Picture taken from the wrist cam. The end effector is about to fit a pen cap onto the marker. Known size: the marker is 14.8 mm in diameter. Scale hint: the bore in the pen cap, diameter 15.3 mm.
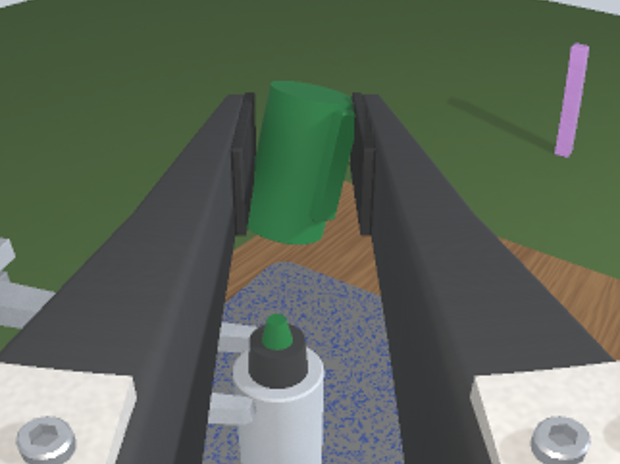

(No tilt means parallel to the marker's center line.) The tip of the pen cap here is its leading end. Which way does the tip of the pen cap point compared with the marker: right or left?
Left
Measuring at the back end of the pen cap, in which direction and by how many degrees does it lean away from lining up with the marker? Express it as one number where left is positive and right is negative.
-12°
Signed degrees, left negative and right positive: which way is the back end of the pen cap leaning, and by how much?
+12°
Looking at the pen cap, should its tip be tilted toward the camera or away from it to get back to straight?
away
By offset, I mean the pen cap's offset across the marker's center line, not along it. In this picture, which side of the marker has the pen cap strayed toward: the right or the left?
It has strayed toward the right.
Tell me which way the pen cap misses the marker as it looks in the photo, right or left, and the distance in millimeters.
Right, 1.9 millimeters
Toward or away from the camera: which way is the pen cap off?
Away from the camera
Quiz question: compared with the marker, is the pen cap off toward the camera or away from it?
Away from it
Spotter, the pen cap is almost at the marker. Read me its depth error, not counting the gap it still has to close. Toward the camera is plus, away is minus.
-2.9 mm
